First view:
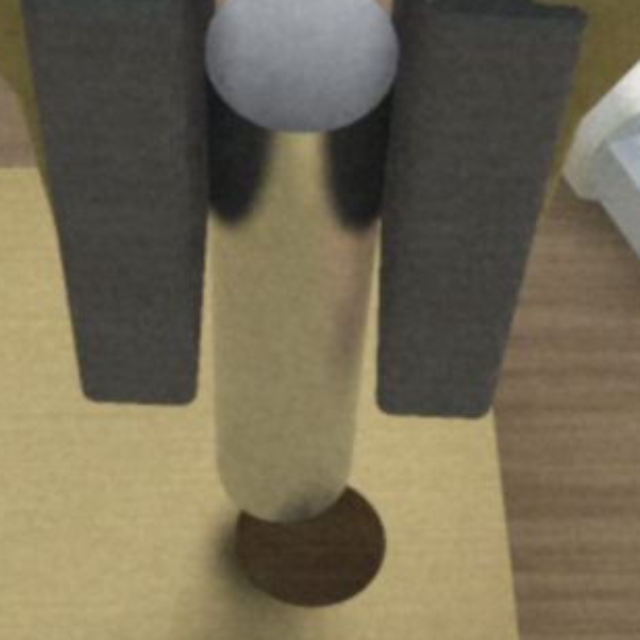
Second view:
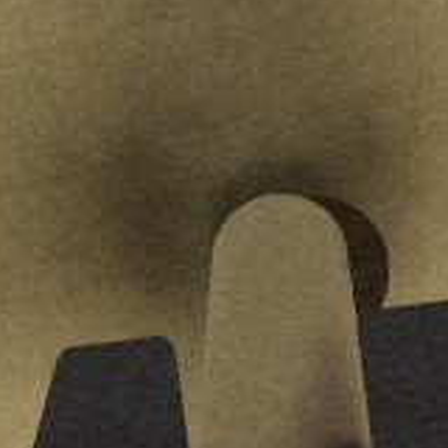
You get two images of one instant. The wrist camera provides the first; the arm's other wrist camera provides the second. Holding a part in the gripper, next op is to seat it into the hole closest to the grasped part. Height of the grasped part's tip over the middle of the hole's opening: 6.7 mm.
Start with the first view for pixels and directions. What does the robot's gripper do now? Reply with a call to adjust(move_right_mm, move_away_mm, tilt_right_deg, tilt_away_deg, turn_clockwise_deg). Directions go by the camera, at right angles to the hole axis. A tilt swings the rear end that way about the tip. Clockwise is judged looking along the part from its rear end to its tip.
adjust(2.6, -2.4, 2, 7, 0)
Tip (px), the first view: x=283, y=459
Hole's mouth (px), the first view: x=310, y=540
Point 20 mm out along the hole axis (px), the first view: x=332, y=389
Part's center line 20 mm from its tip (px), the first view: x=289, y=325
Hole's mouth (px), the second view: x=314, y=271
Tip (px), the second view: x=280, y=260
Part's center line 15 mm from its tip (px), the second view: x=282, y=341
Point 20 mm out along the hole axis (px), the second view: x=329, y=341
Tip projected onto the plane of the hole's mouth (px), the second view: x=277, y=240
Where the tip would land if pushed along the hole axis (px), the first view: x=278, y=507
